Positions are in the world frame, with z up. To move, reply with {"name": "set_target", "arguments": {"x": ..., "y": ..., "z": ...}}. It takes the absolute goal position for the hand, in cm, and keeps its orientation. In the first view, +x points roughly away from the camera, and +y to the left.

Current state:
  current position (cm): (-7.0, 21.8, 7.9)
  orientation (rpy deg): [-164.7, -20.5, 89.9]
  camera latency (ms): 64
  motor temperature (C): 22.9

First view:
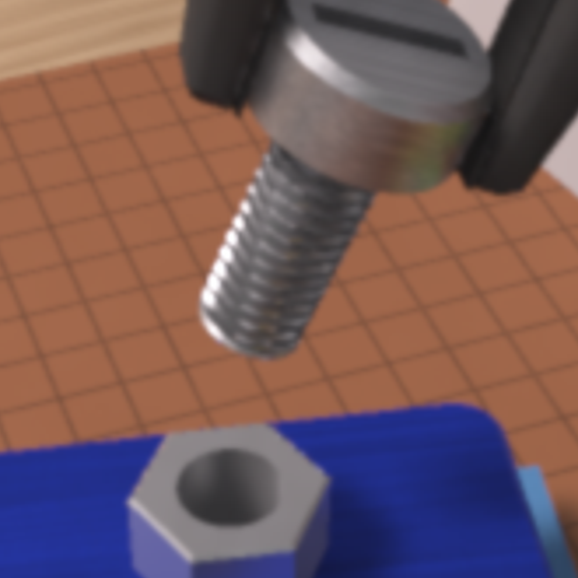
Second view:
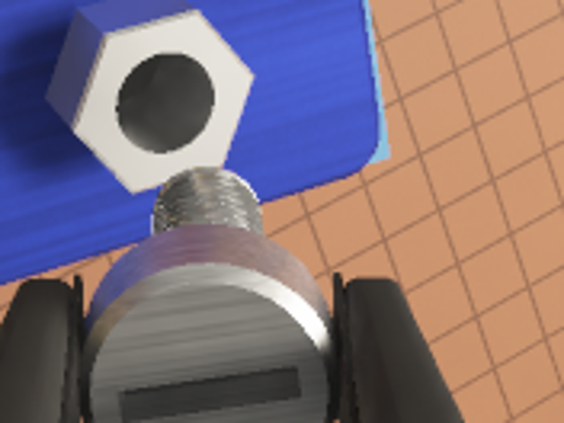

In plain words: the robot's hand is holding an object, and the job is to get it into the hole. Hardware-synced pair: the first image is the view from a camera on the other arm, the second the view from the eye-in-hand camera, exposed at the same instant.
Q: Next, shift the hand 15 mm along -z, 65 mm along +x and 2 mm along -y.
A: {"name": "set_target", "arguments": {"x": -0.5, "y": 21.6, "z": 6.4}}
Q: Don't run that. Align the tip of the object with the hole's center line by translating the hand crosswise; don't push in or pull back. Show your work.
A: Now at (-7.0, 21.8, 7.9)
Move by (-0.5, 0.2, 0.0)
x: -7.0 - 0.5 = -7.5
y: 21.8 + 0.2 = 22.0
z: 7.9 + 0.0 = 7.9
Final answer: {"name": "set_target", "arguments": {"x": -7.5, "y": 22.0, "z": 7.9}}
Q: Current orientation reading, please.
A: [-164.7, -20.5, 89.9]
